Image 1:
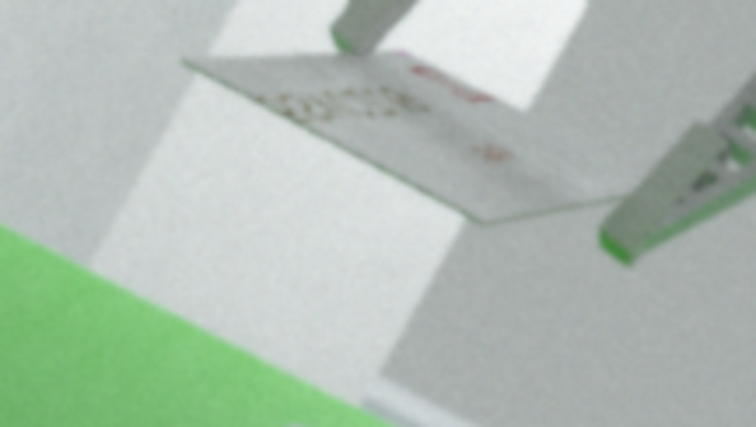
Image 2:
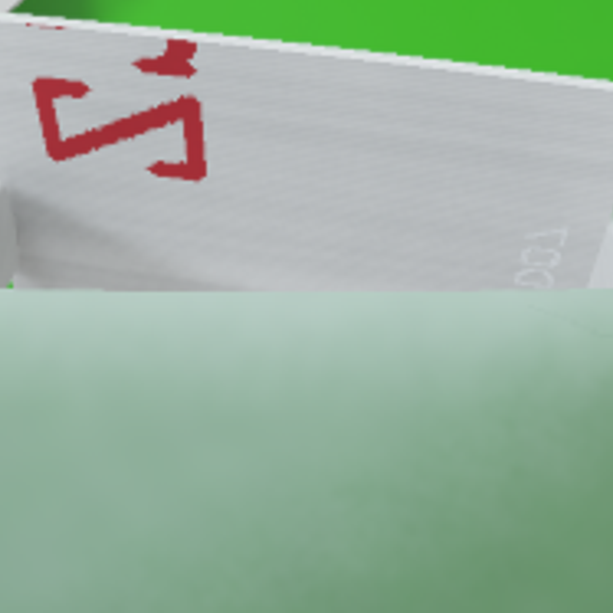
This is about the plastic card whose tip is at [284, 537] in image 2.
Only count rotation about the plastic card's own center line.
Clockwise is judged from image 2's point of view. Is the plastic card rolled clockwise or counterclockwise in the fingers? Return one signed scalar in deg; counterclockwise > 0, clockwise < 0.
-10
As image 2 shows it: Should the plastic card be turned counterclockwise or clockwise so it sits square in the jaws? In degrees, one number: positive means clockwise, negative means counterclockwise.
-10
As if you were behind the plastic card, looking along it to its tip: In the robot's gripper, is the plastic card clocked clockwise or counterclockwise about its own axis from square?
clockwise
